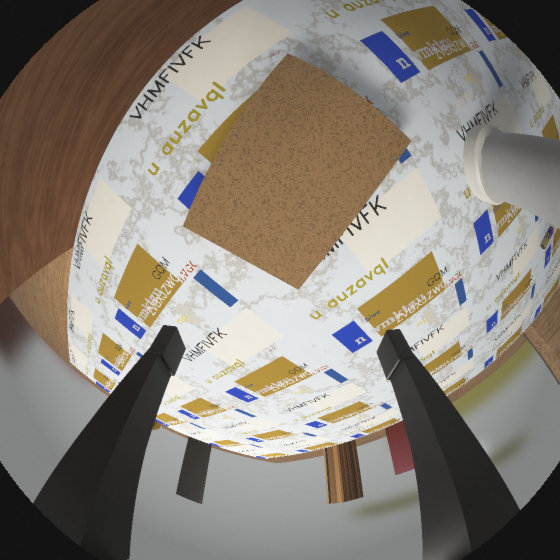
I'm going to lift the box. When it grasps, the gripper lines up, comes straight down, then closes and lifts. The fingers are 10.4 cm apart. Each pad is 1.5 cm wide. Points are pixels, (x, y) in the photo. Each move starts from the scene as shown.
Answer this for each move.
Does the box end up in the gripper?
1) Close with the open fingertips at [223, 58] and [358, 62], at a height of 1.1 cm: No.
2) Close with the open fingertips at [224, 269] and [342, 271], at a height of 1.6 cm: No.
